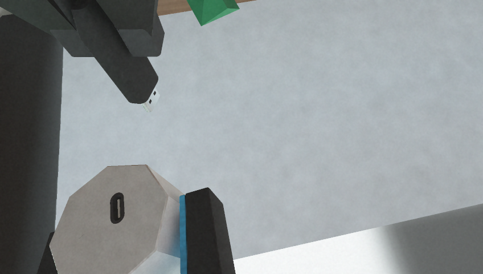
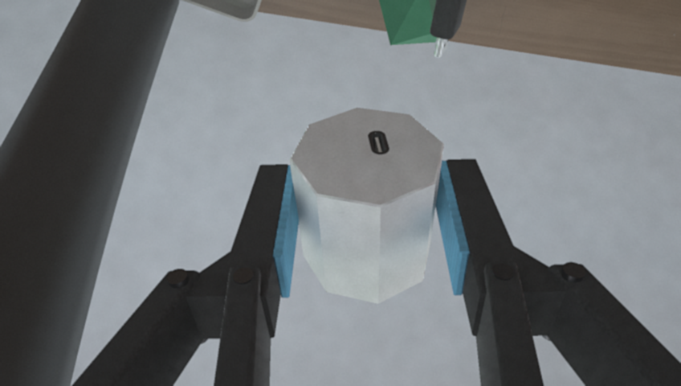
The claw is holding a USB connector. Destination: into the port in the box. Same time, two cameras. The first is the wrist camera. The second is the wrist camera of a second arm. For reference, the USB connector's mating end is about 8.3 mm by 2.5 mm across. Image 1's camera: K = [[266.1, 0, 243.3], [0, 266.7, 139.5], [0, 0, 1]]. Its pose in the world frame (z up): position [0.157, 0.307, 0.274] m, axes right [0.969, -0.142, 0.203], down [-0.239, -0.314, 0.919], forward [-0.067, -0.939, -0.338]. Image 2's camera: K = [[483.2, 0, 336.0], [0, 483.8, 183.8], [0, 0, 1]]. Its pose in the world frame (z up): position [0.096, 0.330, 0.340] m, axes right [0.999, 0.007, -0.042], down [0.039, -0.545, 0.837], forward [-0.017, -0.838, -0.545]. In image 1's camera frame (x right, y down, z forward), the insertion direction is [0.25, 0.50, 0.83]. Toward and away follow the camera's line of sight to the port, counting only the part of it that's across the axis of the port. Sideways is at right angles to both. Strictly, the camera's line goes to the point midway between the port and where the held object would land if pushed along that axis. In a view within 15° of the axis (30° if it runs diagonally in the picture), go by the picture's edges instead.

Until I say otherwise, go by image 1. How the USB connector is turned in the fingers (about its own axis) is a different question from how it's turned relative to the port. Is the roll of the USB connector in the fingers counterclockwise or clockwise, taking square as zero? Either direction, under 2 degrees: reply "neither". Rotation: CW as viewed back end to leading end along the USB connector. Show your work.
Across its leading end, its midline runs from x=148, y=112 to x=158, y=94
Square in the fingers, that would run from x=151, y=112 to x=155, y=94
So it's rolled about 12° clockwise
Answer: clockwise
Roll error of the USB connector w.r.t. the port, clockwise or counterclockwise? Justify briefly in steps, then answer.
Across its leading end, its midline runs from x=148, y=112 to x=158, y=94
Matched to the port, that would run from x=154, y=112 to x=152, y=95
So it's rolled about 31° clockwise
Answer: clockwise
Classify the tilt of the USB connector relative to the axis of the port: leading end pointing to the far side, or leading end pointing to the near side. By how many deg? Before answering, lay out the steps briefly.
Leading end at x=153, y=103
30 mm back along its center line: x=102, y=26
If it were straight, that would be at x=90, y=29
The difference has a component of 4.8 px to the near side
At about 2.17 px/mm, that's 4.8 / 2.17 = 2.2 mm
Its back end leans asin(2.2 / 30) = 4° that way, so its leading end points to the far side
Answer: 4 degrees to the far side
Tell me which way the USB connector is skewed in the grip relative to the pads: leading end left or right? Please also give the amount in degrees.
7 degrees right
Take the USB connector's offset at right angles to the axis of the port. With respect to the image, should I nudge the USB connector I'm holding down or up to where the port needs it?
down
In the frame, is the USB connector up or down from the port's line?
It's up from the line in the frame.
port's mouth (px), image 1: x=117, y=207
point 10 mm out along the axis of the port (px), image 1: x=95, y=197
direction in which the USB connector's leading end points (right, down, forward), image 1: [0.14, 0.53, 0.84]
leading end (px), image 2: x=439, y=51
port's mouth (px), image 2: x=378, y=142
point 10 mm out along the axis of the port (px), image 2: x=379, y=112
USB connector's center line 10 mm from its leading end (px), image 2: x=447, y=20
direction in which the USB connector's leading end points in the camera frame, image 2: [-0.06, 0.72, 0.69]
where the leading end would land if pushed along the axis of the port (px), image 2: x=436, y=85
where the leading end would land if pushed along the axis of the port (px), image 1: x=169, y=122
